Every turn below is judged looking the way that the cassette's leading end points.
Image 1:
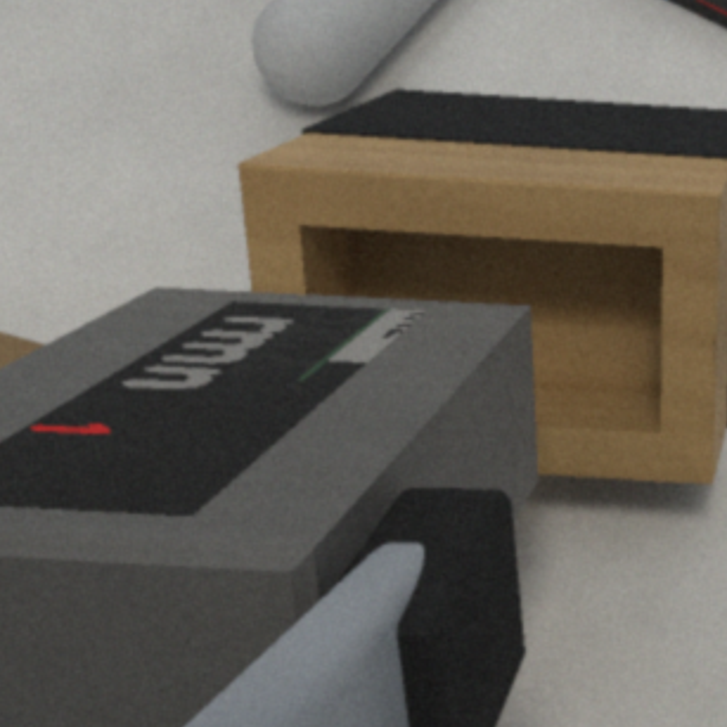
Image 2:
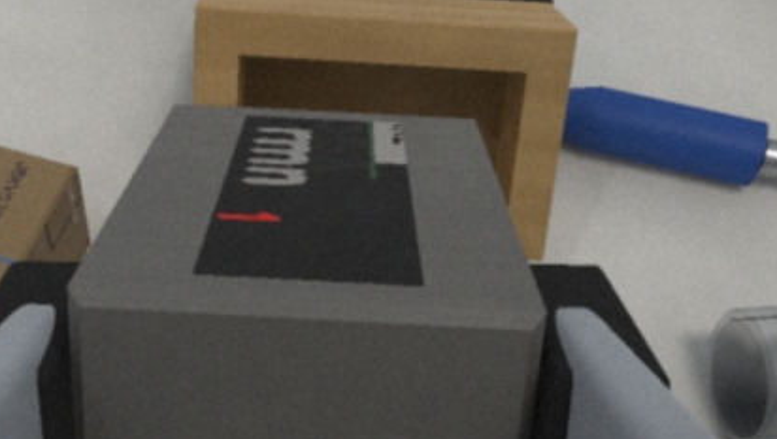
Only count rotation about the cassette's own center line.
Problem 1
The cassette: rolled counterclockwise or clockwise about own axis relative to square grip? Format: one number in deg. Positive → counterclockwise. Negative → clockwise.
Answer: -2
